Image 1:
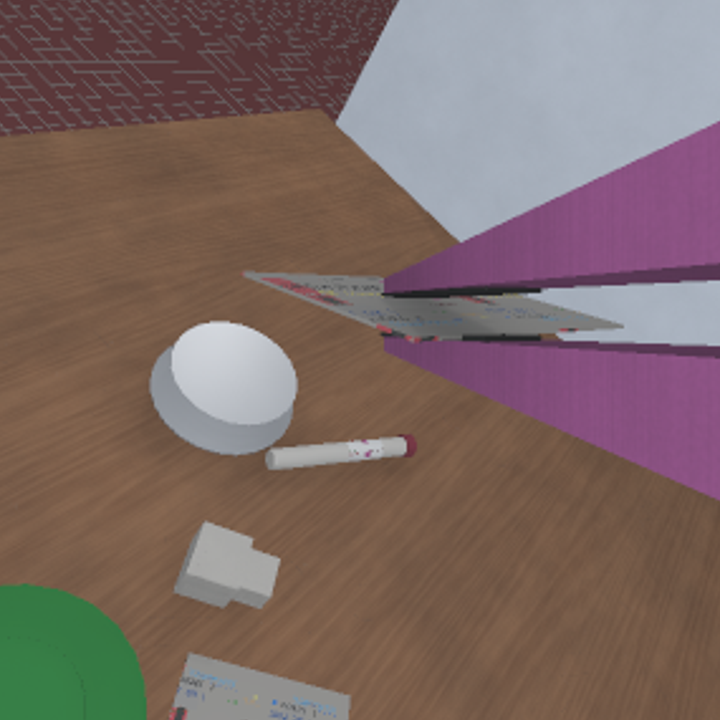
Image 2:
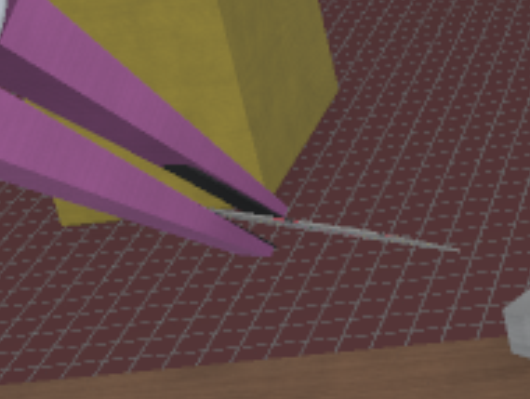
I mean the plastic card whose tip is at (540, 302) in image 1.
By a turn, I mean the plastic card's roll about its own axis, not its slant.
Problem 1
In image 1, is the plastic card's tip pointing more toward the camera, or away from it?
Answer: away
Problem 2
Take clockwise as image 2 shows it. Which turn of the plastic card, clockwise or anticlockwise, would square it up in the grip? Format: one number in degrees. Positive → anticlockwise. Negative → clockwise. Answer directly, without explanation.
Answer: -15
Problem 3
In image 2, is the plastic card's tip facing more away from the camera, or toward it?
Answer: toward
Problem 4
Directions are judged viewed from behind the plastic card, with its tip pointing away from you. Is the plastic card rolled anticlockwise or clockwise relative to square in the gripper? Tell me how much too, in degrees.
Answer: clockwise, 15°
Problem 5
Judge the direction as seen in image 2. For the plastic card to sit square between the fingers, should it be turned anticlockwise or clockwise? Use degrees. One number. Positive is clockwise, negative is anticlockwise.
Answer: 15
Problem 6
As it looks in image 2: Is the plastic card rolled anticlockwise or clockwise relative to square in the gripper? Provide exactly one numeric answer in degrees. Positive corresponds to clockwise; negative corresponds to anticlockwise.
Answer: -15
